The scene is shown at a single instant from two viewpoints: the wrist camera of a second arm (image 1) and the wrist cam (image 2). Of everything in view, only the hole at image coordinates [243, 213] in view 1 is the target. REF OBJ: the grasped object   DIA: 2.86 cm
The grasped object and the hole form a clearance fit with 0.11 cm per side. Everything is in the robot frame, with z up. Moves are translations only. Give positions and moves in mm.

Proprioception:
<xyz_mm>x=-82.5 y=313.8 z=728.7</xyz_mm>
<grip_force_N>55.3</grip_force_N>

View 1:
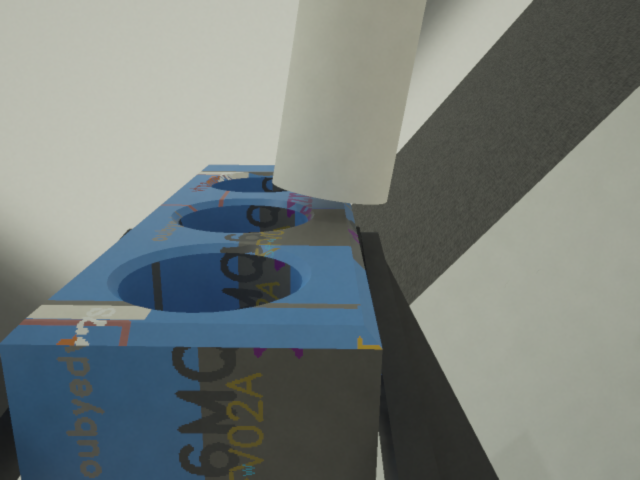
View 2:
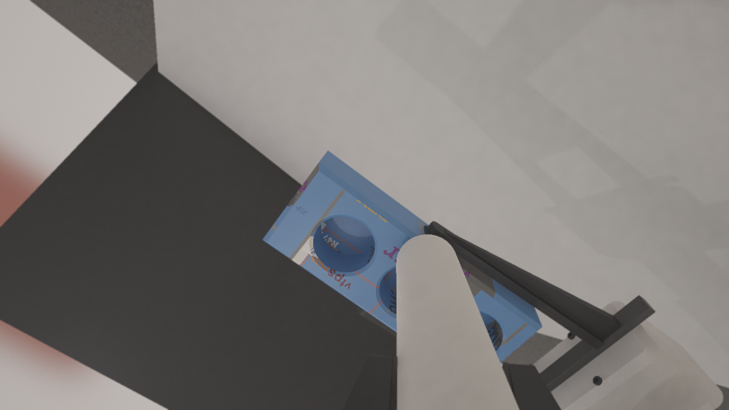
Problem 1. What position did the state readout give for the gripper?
x=-82.5 y=313.8 z=728.7
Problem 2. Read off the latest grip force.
55.3 N
